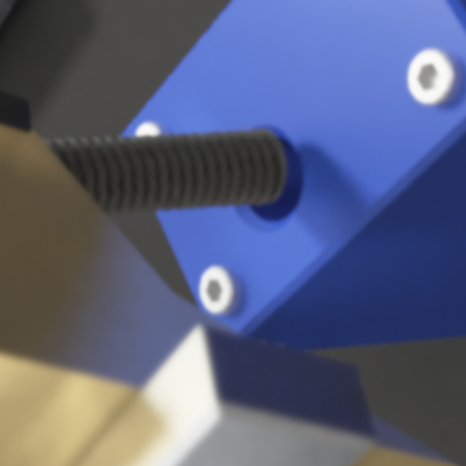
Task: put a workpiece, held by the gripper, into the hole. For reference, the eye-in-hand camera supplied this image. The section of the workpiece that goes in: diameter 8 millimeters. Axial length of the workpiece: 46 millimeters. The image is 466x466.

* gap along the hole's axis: 3.1 mm
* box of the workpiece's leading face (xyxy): [246, 129, 288, 203]
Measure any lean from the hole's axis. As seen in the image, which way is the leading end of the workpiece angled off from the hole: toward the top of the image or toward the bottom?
top
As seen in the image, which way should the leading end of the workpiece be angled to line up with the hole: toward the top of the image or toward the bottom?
bottom
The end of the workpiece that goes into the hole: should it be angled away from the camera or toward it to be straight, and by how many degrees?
Away from the camera, 9°
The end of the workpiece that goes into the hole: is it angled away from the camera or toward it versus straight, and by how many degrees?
Toward the camera, 9°
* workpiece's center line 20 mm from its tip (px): [94, 176]
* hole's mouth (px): [264, 178]
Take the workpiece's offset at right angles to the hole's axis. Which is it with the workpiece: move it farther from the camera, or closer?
Move it farther from the camera, 3.7 mm.
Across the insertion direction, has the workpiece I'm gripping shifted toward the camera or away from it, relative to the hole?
It has shifted toward the camera.
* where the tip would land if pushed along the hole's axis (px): [288, 166]
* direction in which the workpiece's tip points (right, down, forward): [0.92, -0.05, 0.40]
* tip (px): [266, 166]
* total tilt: 10 degrees
